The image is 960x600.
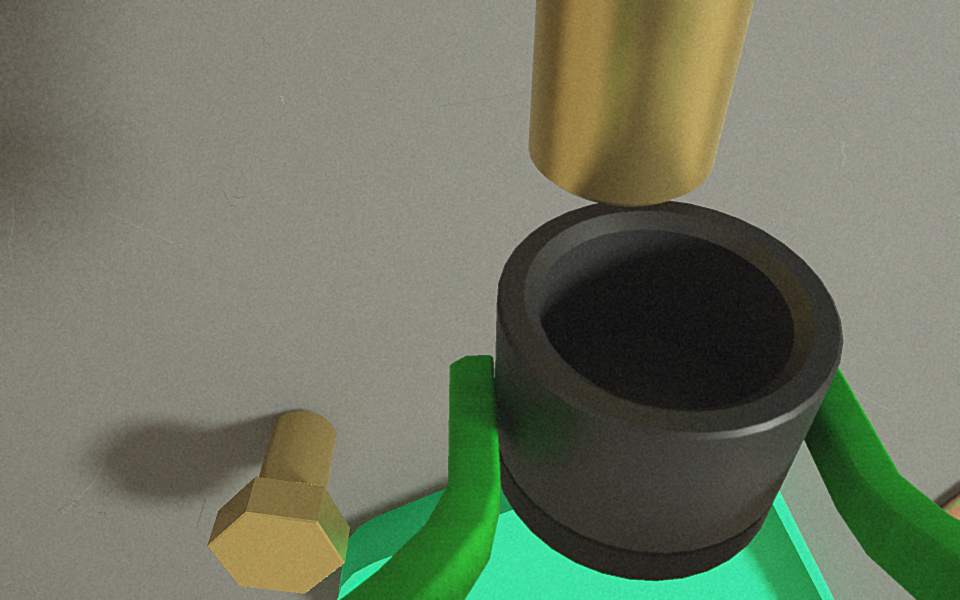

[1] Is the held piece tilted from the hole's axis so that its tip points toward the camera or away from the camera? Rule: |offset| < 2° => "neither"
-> neither
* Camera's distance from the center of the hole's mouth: 7.7 cm
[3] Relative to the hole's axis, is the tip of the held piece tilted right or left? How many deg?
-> 0.0°
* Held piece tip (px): (618, 157)
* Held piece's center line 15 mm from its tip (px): (638, 26)
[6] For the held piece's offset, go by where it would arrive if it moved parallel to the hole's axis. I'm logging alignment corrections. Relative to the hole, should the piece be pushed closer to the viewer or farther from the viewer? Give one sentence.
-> It should be pushed closer to the viewer.
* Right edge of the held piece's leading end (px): (700, 169)
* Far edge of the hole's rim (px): (676, 221)
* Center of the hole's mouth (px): (666, 298)
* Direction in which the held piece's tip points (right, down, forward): [0.00, 0.72, 0.69]
